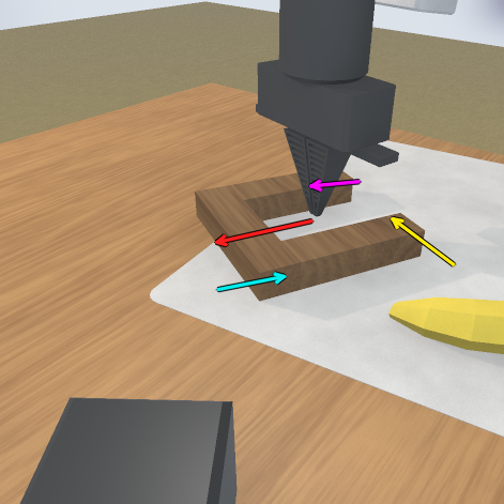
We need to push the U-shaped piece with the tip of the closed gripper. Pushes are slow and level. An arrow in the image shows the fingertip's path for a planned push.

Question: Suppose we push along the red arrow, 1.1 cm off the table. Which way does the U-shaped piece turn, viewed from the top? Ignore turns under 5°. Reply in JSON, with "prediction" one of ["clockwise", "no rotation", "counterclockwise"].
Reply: {"prediction": "no rotation"}
